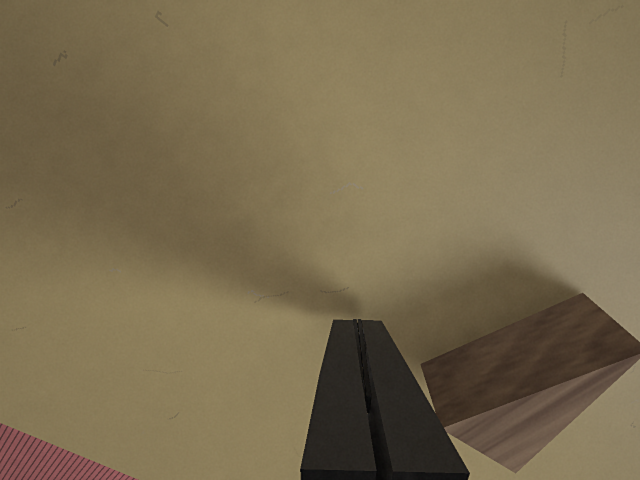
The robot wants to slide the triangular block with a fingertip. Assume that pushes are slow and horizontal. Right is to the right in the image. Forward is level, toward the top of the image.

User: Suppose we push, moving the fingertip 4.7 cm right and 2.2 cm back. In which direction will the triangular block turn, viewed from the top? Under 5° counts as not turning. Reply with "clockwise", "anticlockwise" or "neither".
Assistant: anticlockwise

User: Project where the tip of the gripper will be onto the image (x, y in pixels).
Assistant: (487, 378)

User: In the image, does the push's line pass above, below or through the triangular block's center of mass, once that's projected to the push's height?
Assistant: Below it

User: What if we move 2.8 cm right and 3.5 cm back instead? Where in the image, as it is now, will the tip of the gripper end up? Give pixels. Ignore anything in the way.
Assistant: (429, 403)

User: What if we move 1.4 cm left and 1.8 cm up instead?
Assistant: (311, 368)

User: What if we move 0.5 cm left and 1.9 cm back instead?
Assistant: (339, 369)
